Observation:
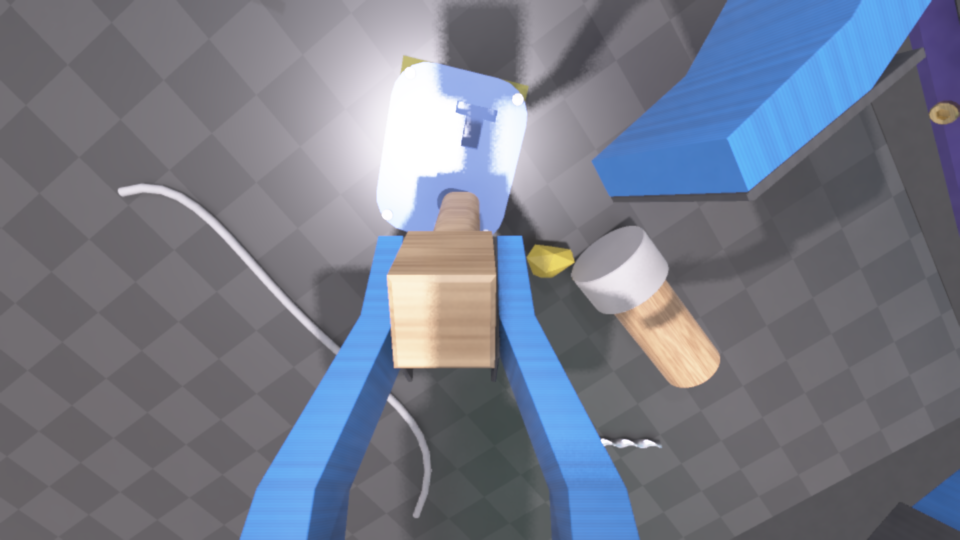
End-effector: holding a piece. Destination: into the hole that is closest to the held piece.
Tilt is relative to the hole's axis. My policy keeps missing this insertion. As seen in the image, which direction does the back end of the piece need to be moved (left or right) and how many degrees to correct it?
Right, 3 degrees
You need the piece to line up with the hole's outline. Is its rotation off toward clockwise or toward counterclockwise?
It's off toward counterclockwise.
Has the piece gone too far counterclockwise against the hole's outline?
Yes
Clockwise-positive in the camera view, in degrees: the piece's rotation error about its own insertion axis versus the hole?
-13°
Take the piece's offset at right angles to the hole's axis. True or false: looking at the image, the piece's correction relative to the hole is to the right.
False
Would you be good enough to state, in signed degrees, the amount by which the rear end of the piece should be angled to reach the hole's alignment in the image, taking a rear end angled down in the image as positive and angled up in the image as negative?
-2°
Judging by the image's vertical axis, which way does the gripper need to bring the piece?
Down
